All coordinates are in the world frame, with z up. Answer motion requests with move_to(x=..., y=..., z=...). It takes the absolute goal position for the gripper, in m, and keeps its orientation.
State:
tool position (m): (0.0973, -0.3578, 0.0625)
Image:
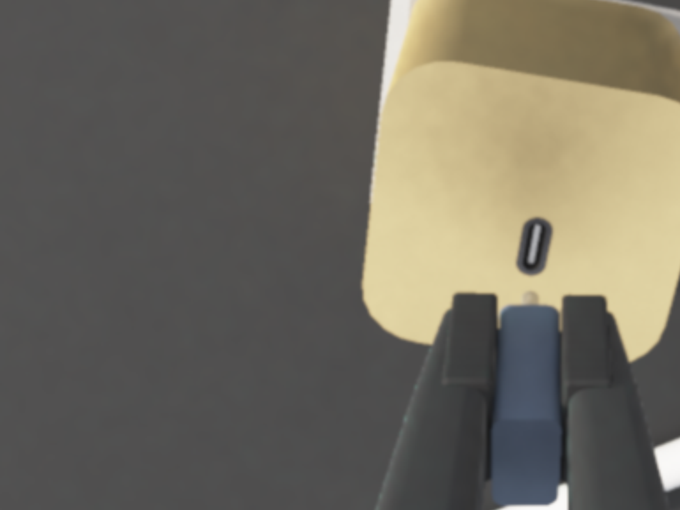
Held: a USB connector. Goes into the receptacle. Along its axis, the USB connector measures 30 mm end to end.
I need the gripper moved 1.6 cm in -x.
move_to(x=0.0813, y=-0.3578, z=0.0625)
